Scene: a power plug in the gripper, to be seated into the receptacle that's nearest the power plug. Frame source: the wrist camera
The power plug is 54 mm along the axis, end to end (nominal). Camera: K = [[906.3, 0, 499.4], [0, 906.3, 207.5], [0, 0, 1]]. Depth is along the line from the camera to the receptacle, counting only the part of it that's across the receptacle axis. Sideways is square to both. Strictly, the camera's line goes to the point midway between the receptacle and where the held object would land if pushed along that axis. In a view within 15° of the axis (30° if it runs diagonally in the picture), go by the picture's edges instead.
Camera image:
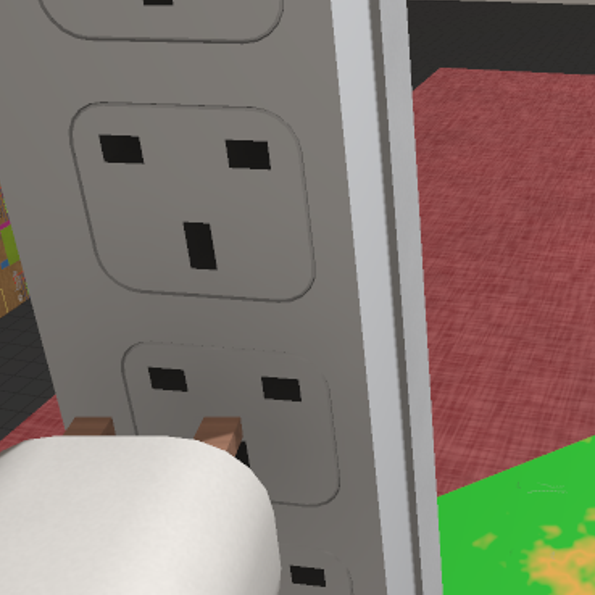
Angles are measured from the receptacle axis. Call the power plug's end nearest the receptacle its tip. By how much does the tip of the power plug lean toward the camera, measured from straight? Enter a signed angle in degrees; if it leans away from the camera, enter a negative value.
-6°
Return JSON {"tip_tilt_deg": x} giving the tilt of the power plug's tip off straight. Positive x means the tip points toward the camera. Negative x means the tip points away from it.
{"tip_tilt_deg": -6}
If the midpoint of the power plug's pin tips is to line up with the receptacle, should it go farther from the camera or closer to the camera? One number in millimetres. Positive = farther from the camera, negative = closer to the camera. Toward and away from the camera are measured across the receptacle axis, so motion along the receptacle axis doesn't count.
-5.1
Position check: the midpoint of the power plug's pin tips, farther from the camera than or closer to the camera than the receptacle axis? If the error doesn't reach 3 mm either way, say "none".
Farther
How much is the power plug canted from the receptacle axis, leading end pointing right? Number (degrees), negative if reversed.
-8
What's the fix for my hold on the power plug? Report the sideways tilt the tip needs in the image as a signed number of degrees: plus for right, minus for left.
8°
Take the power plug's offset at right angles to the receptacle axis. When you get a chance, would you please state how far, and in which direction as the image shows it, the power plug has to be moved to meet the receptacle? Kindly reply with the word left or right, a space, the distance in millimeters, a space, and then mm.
right 4.7 mm
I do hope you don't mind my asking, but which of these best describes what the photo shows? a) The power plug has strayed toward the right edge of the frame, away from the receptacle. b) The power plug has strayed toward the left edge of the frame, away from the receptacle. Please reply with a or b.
b
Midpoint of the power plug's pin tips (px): (168, 468)
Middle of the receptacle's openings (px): (231, 426)
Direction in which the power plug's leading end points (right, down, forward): [0.00, -0.40, 0.91]
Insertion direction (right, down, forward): [0.17, -0.40, 0.90]
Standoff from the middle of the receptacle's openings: 11.1 mm
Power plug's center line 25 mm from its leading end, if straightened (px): (87, 577)
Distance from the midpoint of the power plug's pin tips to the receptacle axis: 7.0 mm
